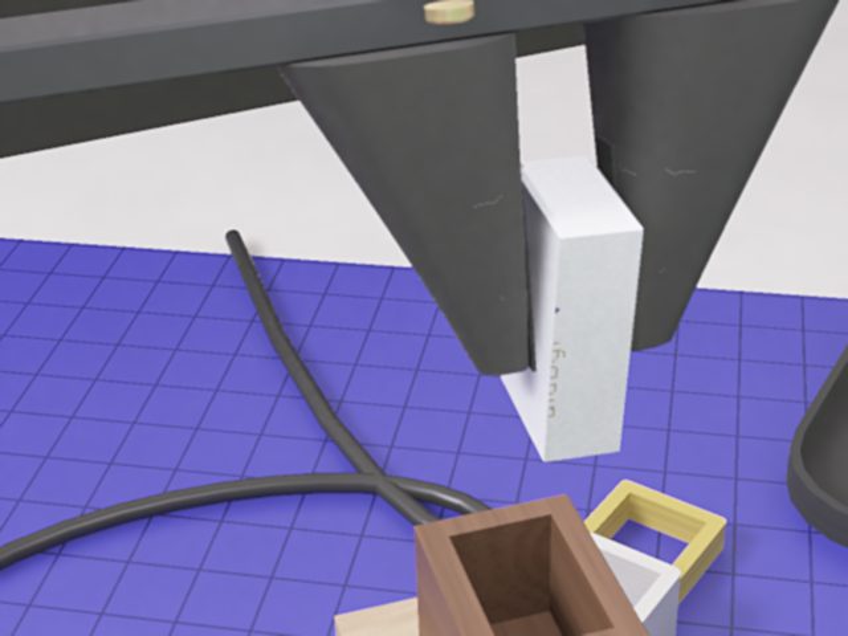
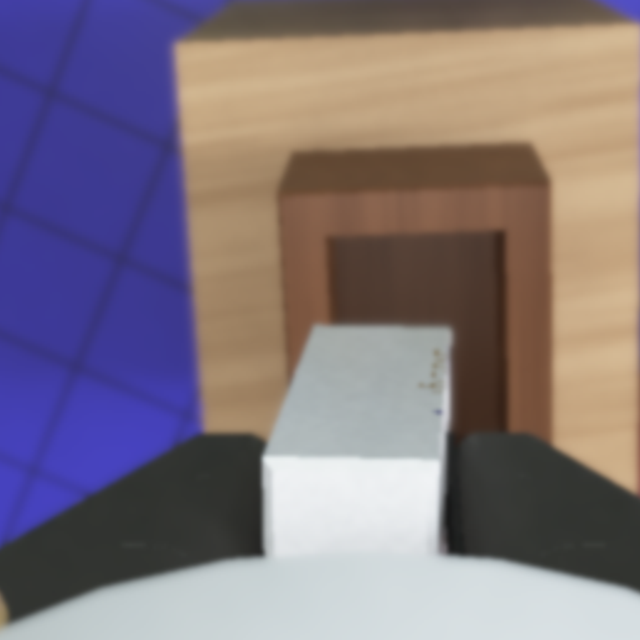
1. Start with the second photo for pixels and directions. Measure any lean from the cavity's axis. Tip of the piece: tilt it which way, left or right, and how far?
3° to the left
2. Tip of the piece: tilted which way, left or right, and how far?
3° to the right
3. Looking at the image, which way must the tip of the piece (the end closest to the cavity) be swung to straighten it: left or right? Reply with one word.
left
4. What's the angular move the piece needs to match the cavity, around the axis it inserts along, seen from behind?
2 degrees counterclockwise
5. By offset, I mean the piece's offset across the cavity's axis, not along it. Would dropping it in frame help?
Yes
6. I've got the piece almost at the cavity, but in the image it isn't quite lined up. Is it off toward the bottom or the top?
top
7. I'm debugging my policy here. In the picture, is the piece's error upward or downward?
Upward
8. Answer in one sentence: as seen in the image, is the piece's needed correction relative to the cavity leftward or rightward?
Its needed correction is rightward.
